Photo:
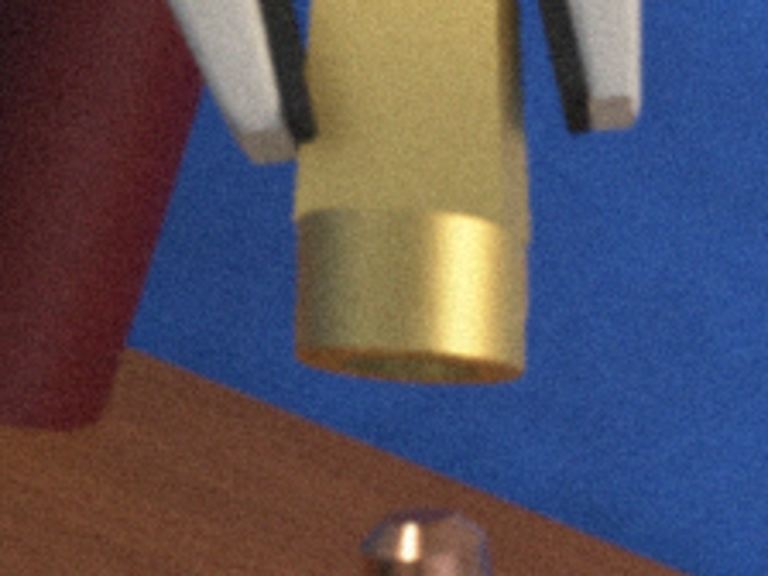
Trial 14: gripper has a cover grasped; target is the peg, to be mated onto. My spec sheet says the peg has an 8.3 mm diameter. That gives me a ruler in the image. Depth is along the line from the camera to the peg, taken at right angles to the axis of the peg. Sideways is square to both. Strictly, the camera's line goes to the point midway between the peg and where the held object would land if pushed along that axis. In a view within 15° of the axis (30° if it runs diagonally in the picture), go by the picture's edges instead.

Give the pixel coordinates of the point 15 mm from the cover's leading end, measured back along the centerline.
(416, 155)
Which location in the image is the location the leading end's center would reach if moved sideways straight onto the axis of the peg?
(394, 366)
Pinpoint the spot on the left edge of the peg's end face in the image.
(383, 520)
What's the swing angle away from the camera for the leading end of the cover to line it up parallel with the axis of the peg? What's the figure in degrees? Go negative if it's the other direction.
21
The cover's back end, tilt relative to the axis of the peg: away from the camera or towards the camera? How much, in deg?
21° away
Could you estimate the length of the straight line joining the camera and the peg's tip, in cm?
14.9 cm
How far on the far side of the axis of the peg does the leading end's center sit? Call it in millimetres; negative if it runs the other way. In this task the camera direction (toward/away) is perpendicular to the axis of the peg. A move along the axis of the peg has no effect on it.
-1.1
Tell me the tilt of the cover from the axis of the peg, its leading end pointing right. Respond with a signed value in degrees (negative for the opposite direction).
-9
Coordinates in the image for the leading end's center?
(412, 369)
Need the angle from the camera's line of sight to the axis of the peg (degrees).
74
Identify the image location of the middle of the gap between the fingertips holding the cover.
(446, 129)
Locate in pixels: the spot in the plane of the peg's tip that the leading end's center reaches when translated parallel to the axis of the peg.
(436, 519)
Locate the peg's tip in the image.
(419, 516)
